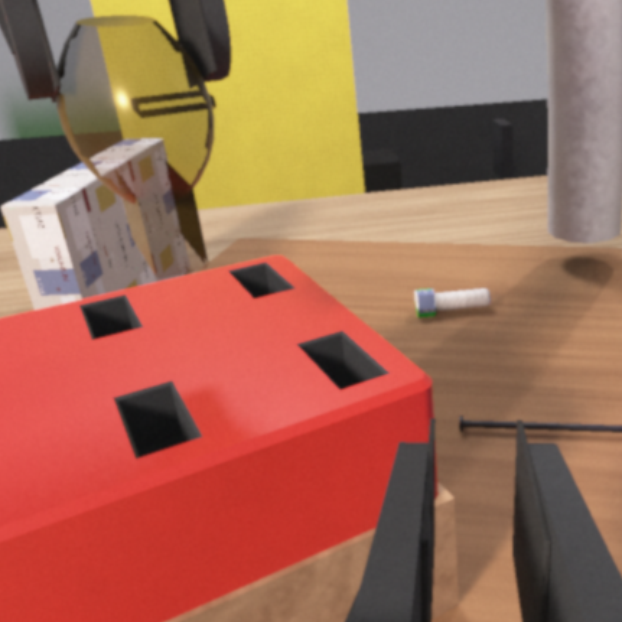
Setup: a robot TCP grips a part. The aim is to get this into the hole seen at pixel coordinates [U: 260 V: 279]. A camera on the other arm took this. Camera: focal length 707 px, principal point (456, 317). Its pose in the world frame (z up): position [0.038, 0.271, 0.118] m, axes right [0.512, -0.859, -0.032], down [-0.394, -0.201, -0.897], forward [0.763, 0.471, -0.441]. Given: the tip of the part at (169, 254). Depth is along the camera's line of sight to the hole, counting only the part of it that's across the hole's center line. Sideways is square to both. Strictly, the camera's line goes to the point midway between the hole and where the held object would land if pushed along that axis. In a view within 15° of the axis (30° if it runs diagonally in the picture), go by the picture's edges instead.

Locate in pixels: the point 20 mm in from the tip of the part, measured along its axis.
(149, 168)
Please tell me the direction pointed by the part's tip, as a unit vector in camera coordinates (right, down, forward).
[0.02, 0.88, 0.48]
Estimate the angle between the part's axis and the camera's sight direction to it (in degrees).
69
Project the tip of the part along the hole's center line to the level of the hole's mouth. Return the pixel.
(195, 368)
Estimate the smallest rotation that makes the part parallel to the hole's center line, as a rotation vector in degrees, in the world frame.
[-2, 2, 0]
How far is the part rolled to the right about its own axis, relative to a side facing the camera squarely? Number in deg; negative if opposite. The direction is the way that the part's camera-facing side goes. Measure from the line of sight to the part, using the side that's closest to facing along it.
8
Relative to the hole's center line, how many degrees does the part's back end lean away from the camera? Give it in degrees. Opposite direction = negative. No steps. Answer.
-3
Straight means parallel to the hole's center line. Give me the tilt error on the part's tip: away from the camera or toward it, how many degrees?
Away from the camera, 3°
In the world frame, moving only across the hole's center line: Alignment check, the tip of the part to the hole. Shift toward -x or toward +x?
+x
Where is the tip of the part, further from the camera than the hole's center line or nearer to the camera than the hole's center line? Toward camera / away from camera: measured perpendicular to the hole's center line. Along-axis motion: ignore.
nearer
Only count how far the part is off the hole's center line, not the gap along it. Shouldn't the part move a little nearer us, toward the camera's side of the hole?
No
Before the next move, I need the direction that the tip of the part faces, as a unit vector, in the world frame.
[0.03, 0.03, -1.00]
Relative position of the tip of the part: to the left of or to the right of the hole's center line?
left
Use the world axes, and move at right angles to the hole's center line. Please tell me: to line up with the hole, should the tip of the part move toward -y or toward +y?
+y
